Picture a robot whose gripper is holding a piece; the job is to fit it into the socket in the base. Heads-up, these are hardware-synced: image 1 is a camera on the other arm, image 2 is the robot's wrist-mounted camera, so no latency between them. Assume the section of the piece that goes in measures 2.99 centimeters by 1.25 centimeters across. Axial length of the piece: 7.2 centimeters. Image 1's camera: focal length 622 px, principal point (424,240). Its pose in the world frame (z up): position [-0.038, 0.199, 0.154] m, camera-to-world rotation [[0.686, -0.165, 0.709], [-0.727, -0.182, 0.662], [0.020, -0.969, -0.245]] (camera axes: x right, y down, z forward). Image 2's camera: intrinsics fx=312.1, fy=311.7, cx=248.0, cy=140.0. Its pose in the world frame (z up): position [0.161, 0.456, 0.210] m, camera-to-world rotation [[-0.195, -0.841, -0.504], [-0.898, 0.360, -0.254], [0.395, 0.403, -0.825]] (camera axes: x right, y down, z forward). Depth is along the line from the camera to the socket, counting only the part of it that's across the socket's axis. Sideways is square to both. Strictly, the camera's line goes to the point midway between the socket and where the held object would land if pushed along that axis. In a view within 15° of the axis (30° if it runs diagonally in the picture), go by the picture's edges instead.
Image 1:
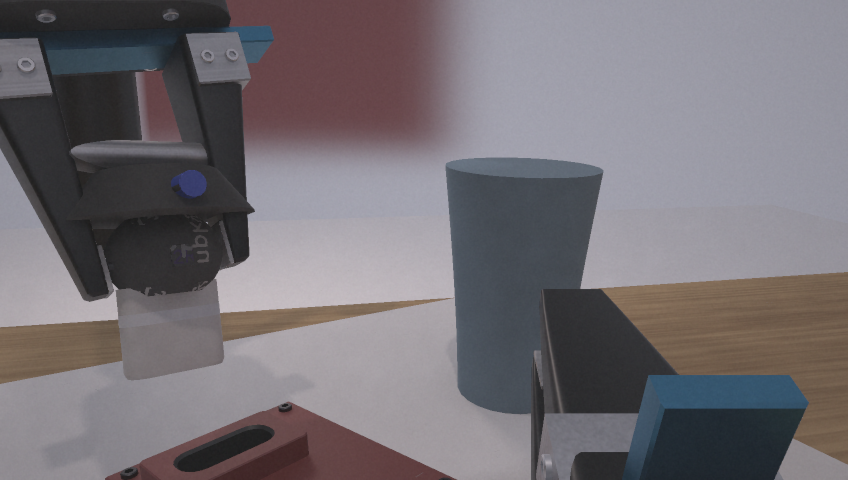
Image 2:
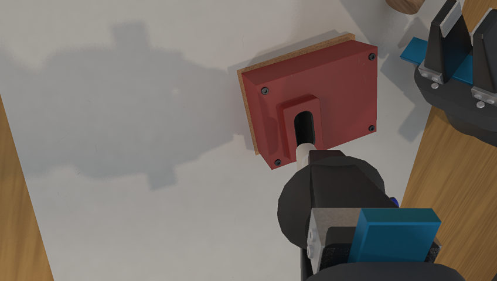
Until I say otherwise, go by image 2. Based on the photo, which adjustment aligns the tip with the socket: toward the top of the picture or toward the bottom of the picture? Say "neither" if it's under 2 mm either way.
up
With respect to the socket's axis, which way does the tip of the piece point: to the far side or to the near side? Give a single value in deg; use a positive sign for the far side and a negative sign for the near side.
11
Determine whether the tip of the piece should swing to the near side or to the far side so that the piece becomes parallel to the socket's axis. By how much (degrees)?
near side, 11°
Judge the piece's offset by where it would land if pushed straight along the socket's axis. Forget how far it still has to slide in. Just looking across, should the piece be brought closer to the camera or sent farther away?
farther away
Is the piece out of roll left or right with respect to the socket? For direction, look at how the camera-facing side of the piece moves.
right
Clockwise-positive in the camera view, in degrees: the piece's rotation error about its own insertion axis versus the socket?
5°
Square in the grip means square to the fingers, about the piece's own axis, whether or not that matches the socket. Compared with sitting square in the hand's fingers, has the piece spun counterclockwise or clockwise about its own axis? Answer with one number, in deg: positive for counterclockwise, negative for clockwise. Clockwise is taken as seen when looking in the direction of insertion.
7
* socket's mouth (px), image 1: (226,446)
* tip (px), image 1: (176,370)
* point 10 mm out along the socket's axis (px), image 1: (222,417)
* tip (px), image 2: (305,163)
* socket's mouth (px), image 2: (304,131)
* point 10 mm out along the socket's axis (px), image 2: (311,137)
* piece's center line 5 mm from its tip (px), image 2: (307,166)
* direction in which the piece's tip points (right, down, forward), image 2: [-0.11, -0.40, 0.91]
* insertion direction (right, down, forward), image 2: [-0.31, -0.43, 0.85]
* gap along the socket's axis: 24.7 mm
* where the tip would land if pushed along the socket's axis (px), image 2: (289,146)
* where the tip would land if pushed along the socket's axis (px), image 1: (185,442)
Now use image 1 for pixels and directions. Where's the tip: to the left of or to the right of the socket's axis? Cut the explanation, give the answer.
left
